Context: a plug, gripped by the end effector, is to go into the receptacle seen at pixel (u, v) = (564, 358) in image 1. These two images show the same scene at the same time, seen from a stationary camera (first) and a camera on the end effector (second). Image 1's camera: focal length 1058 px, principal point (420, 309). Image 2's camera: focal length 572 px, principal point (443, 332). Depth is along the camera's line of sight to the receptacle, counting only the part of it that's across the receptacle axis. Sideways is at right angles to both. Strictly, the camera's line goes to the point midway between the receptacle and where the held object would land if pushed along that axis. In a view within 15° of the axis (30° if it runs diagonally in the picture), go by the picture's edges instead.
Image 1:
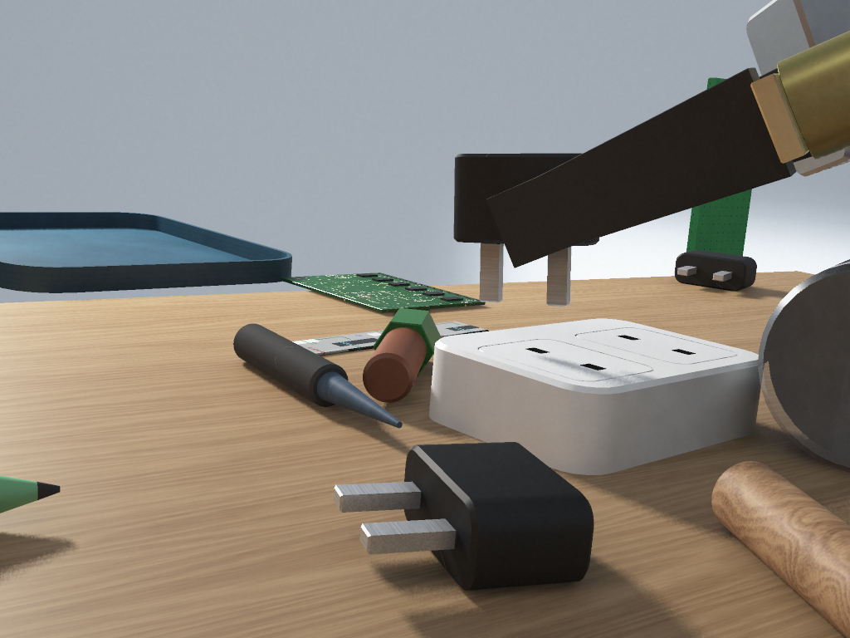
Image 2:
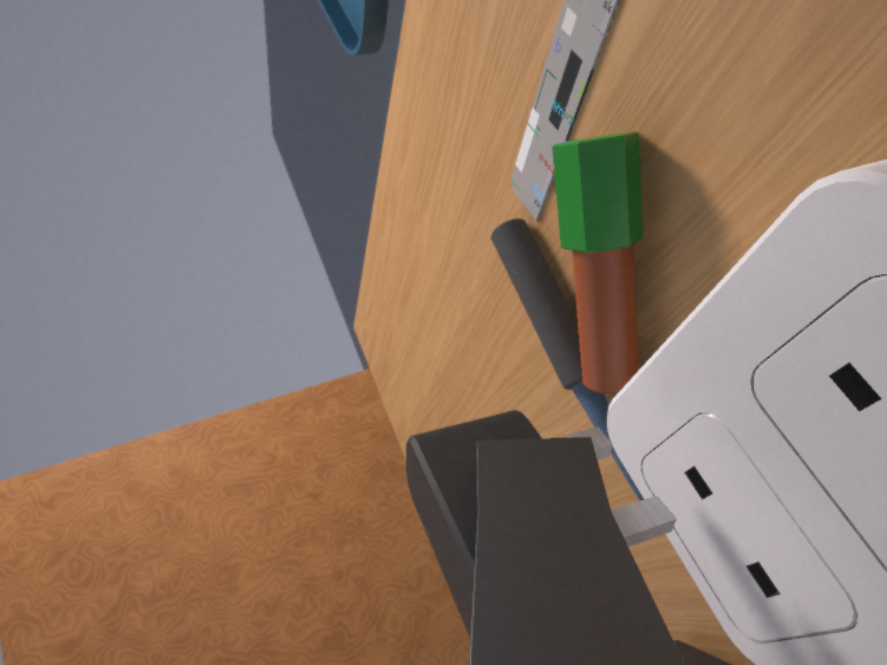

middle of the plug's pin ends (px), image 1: (524, 303)
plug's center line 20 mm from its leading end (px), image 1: (525, 239)
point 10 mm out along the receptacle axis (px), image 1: (568, 326)
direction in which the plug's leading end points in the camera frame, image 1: [-0.01, 0.99, 0.11]
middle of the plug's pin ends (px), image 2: (633, 474)
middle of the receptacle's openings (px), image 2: (729, 529)
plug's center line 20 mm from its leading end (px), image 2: (554, 498)
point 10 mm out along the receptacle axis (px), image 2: (694, 547)
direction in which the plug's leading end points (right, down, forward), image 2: [0.93, -0.18, 0.31]
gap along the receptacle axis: 1.3 cm
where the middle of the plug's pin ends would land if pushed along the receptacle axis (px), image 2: (678, 453)
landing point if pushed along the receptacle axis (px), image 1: (520, 345)

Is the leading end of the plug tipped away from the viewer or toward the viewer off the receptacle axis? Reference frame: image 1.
toward

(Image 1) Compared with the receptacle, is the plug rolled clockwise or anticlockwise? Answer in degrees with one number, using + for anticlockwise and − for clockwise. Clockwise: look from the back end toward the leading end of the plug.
+24

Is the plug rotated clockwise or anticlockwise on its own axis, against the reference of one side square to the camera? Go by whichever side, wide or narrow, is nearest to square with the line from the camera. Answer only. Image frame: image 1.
clockwise

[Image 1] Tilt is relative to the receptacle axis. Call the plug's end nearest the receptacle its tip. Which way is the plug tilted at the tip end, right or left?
Right

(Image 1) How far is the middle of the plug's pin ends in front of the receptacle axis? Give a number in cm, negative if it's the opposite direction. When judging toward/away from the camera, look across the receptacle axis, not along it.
-1.2

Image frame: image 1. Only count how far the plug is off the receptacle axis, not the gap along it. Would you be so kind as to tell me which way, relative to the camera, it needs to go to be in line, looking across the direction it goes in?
Toward the camera

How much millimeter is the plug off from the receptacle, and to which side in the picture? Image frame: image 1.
14 mm to the left

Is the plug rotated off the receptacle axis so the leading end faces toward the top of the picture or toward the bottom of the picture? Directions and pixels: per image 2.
down

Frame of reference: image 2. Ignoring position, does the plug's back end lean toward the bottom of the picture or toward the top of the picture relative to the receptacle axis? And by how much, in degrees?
up, 6°
